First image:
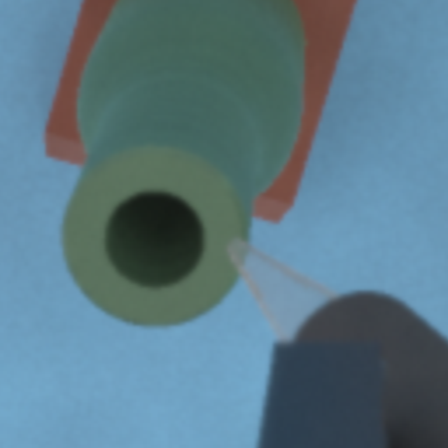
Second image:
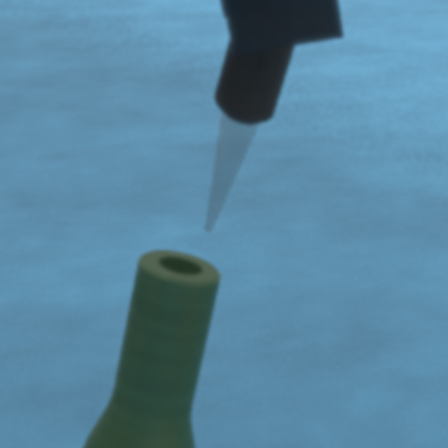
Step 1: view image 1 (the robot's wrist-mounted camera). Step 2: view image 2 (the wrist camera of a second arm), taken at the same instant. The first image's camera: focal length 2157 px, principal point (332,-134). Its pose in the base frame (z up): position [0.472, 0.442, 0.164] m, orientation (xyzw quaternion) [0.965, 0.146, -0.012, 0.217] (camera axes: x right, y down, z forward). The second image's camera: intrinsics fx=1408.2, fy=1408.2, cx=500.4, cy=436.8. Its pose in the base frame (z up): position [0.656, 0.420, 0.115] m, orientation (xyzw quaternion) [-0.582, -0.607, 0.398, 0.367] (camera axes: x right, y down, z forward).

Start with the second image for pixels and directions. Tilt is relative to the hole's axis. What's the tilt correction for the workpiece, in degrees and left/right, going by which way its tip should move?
2.9° right
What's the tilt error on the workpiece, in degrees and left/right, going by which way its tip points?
2.9° left
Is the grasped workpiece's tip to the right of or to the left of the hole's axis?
right
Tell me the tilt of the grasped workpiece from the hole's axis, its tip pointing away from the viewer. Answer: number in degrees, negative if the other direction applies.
19.0
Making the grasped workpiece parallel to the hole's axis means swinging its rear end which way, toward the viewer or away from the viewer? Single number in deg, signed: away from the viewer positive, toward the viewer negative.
19.0
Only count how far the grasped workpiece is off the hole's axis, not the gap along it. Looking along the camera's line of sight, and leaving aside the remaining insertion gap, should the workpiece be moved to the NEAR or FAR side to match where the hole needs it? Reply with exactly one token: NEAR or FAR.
FAR
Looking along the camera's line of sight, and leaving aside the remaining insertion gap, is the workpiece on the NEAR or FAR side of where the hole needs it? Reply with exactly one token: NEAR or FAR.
NEAR
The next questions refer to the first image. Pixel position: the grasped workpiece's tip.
(235,247)
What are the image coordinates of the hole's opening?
(154,239)
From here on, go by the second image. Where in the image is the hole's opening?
(180,265)
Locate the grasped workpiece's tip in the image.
(208,229)
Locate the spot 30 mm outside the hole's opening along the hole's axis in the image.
(224,52)
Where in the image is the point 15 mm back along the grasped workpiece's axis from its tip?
(234,139)
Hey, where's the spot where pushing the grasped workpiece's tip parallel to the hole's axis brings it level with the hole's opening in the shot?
(196,282)
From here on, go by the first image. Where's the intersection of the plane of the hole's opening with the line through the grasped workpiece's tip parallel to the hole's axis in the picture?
(241,206)
